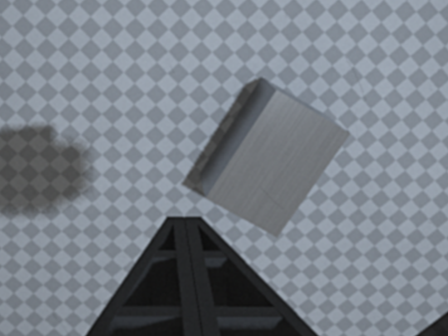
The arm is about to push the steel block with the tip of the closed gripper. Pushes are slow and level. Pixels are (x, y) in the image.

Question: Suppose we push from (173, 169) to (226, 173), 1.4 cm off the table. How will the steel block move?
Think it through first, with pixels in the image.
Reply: In the image, it goes mostly right.
The center of mass is at (269, 155).
The push's line passes below the center of mass.
Pushing right, below the center of mass, turns it counterclockwise.
Answer: It slides, and turns counterclockwise by about 25° (seen from above).
